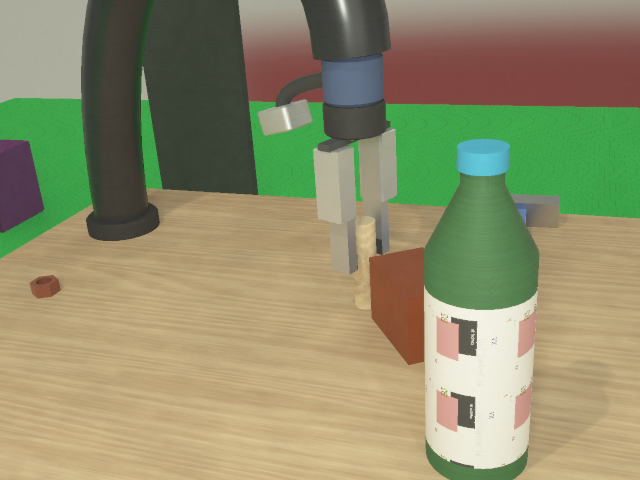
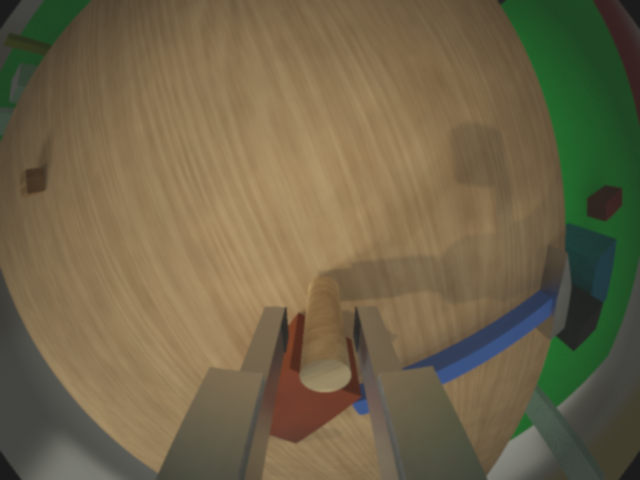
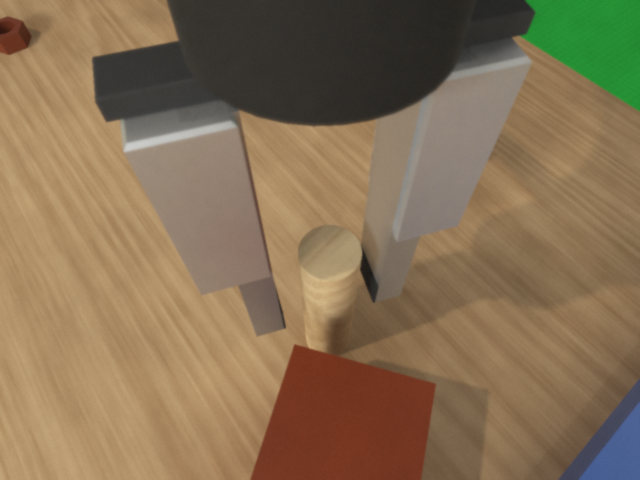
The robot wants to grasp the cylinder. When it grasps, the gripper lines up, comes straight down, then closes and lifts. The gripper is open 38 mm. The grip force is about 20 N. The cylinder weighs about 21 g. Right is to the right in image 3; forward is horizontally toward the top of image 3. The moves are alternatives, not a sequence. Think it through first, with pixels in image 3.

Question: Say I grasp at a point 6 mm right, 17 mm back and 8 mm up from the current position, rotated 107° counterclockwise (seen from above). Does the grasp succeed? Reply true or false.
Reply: Open fingertips: (312, 288) and (367, 363)
Their height above the table: 55 mm
Way in: a finger hits the cylinder at (334, 235).
Answer: false

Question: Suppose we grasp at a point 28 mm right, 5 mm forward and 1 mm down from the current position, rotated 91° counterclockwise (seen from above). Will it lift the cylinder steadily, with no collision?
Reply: Open fingertips: (371, 248) and (405, 323)
Their height above the table: 46 mm
Way in: clear.
Between the pads: nothing. They close 5 mm to the side of it.
Answer: No.

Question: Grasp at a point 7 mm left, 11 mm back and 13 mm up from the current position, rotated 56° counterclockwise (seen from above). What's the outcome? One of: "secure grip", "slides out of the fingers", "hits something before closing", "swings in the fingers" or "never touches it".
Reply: Open fingertips: (288, 351) and (318, 265)
Their height above the table: 60 mm
Way in: a finger hits the cylinder at (324, 225).
Answer: hits something before closing

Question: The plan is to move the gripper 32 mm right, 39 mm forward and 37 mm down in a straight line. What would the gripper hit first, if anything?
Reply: Path of the gripper's tip: (322, 293) to (382, 257)
Height above the table: 47 mm to 10 mm
After 15 mm, a finger hits the cylinder at (303, 299).
Answer: The cylinder

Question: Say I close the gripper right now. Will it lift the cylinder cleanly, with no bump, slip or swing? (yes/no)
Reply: Open fingertips: (280, 305) and (364, 282)
Their height above the table: 47 mm
Way in: clear.
The fingers overlap it by 40 mm from their tips.
Width at the pads: 22 mm
Once gripped, the pads press on it head-on.
Weight: about 21 g
Center of mass: (328, 301), 3 mm horizontally from the middle of where it's gripped
The pads can hold that.
Answer: yes

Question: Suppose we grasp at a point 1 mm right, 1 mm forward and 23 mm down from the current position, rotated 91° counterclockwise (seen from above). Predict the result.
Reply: Open fingertips: (311, 278) and (337, 349)
Their height above the table: 24 mm
Way in: a finger hits the plastic block at (323, 352).
Answer: A finger hits the plastic block on the way in.
